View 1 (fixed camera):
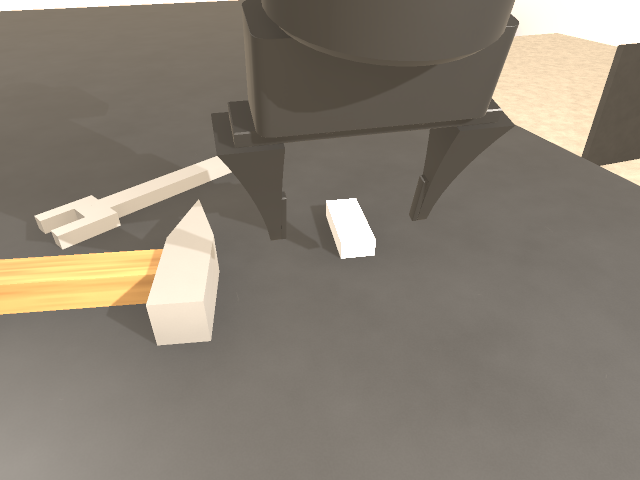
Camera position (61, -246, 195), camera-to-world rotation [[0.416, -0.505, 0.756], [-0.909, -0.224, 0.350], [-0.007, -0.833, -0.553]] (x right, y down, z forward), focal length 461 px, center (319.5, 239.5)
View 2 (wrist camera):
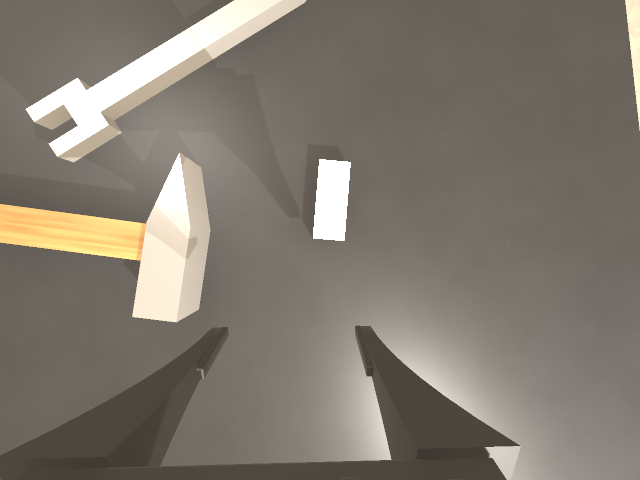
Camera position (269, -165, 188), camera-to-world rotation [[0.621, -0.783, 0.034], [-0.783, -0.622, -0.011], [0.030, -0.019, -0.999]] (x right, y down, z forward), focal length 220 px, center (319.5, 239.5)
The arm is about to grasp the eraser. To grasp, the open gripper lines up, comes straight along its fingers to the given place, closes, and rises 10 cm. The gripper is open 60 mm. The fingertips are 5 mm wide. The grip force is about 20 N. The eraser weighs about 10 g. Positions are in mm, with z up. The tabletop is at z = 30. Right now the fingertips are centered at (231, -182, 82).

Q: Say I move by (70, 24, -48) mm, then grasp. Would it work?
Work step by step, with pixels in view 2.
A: Open fingertips: (291, 202) and (376, 203)
Their height above the table: 4 mm
Way in: clear.
The fingers overlap it by 9 mm from their tips.
Width at the pads: 21 mm
Once gripped, the pads press on it head-on.
Weight: about 10 g
Center of mass: (331, 201)
The pads can hold that.
Answer: Yes

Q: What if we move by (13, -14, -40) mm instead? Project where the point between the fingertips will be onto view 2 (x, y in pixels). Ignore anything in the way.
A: (326, 303)

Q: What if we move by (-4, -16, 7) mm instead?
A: (314, 366)

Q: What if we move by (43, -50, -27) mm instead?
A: (405, 307)

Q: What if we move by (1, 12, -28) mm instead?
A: (282, 299)

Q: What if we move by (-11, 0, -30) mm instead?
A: (285, 325)
